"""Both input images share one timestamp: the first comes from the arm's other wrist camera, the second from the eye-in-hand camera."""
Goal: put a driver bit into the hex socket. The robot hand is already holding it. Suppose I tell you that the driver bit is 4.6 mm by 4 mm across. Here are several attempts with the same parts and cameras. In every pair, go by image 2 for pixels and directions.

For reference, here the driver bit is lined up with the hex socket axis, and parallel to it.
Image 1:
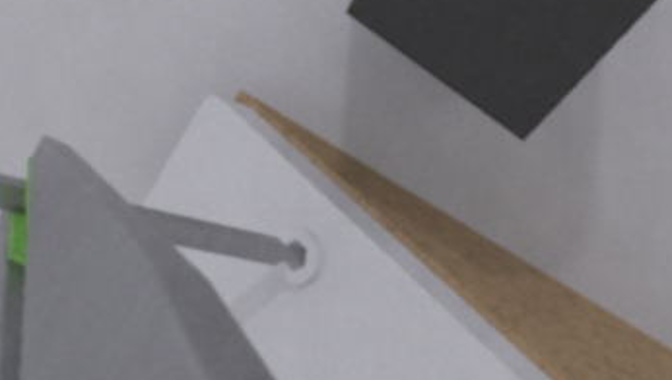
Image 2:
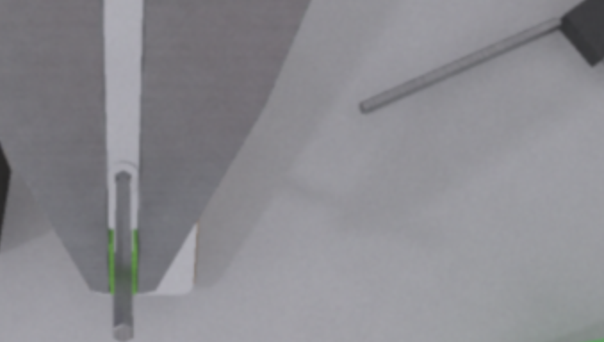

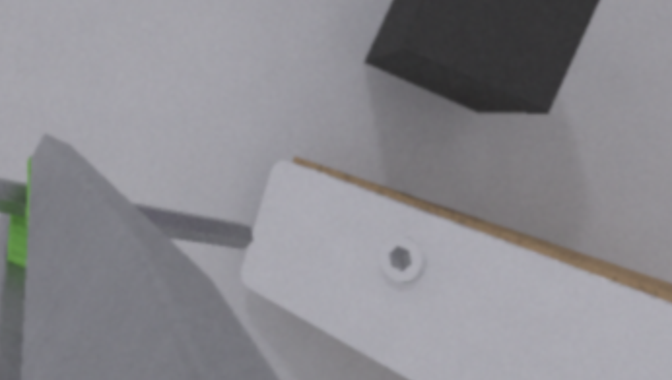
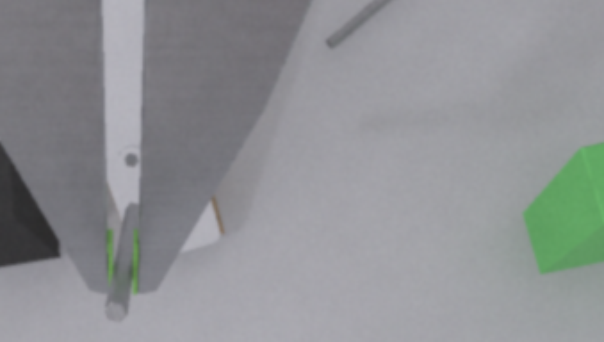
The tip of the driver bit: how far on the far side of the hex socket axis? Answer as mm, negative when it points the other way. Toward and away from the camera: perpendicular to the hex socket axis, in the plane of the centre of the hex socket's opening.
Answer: -1.6

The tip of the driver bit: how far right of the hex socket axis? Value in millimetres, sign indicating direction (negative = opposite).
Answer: 1.1

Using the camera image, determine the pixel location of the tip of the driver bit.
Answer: (133, 209)

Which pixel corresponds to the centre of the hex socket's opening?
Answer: (131, 160)
